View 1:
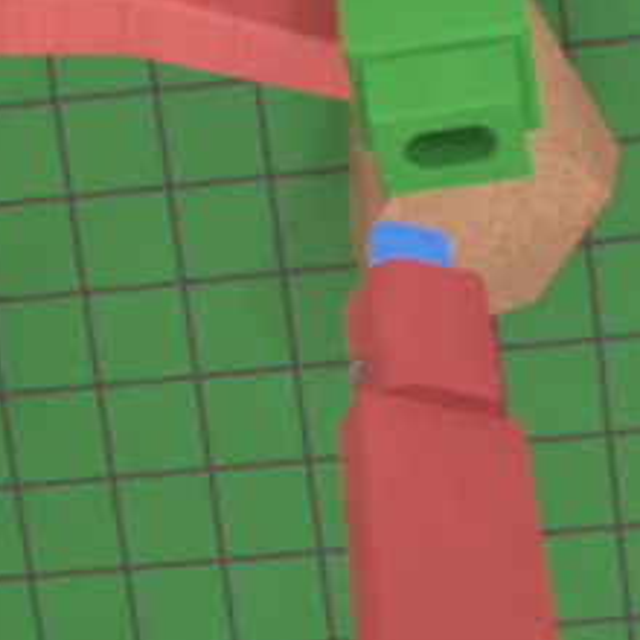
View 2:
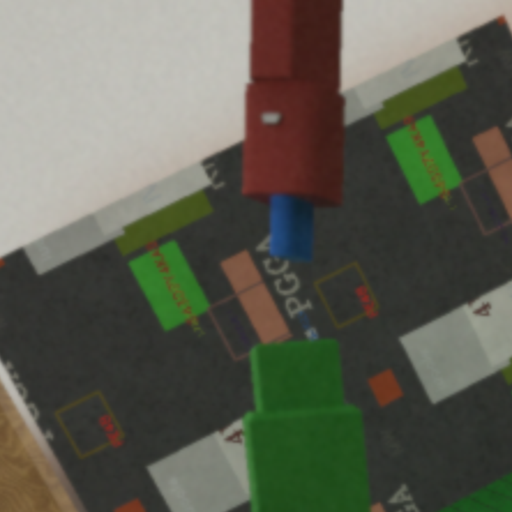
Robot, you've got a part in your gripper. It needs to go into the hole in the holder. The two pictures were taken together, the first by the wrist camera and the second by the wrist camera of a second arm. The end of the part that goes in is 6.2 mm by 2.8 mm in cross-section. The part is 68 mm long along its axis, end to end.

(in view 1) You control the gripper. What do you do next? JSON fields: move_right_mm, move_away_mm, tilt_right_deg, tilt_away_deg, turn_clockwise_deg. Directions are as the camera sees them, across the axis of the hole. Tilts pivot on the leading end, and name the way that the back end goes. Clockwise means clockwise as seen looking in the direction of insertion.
{"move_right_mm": 4.0, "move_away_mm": -0.6, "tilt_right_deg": -1, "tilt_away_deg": -7, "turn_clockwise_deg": -30}
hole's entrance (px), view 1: (451, 150)
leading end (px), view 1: (407, 236)
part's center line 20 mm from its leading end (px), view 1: (435, 474)
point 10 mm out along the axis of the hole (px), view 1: (463, 241)
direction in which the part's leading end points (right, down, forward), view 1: [-0.02, -0.64, 0.77]
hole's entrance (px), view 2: (292, 343)
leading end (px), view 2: (291, 258)
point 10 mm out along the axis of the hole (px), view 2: (282, 245)
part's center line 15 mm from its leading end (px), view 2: (295, 105)
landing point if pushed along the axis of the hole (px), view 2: (299, 341)
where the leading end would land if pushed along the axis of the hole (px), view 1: (399, 161)

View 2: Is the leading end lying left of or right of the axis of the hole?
right

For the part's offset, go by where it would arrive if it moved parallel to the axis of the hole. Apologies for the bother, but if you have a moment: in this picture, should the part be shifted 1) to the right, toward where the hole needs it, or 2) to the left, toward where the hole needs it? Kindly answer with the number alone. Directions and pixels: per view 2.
2
